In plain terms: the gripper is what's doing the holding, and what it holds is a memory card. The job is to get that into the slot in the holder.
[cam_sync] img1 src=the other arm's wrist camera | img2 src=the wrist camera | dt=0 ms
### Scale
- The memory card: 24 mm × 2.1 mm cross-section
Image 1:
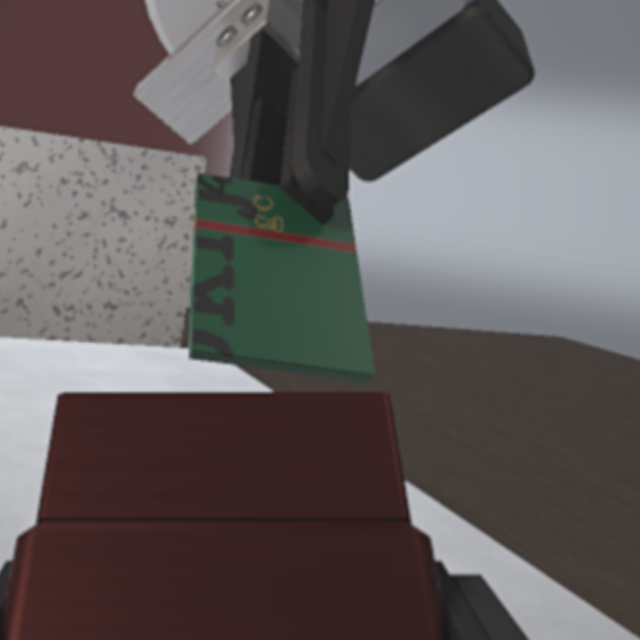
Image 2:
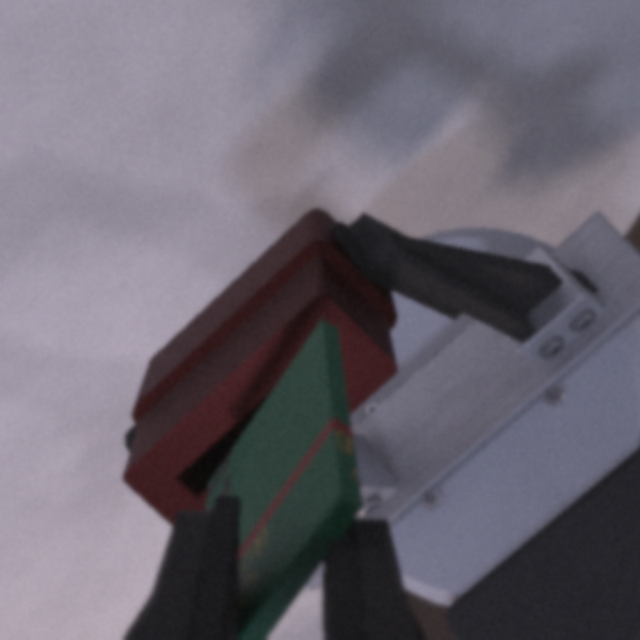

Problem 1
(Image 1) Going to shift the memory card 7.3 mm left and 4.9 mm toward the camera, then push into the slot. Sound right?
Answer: No. Turn the memory card 13 degrees clockwise, as seen from its tail end. Then make that move, and guide it straight in.
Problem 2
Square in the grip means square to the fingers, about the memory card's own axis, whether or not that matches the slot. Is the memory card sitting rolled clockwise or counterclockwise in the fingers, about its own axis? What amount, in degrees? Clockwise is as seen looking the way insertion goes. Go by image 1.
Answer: clockwise, 31 degrees
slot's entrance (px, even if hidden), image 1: [223, 427]
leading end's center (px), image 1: [282, 367]
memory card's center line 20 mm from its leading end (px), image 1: [276, 248]
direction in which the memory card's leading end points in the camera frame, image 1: [0.00, 0.71, -0.70]
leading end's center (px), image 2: [272, 406]
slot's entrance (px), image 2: [257, 424]
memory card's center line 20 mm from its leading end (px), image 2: [271, 519]
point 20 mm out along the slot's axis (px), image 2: [249, 523]
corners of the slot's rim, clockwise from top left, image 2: [176, 479], [320, 348], [341, 368], [197, 498]
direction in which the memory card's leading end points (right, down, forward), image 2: [0.00, -0.20, 0.98]
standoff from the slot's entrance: 11.2 mm
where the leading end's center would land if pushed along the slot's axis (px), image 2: [274, 361]
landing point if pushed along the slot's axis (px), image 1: [287, 448]
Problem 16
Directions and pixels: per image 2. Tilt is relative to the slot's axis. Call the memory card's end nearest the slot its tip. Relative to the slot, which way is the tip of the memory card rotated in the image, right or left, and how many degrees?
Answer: Left, 2 degrees
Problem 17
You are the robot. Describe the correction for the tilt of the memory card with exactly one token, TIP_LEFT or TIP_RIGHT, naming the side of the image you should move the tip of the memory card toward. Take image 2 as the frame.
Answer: TIP_RIGHT
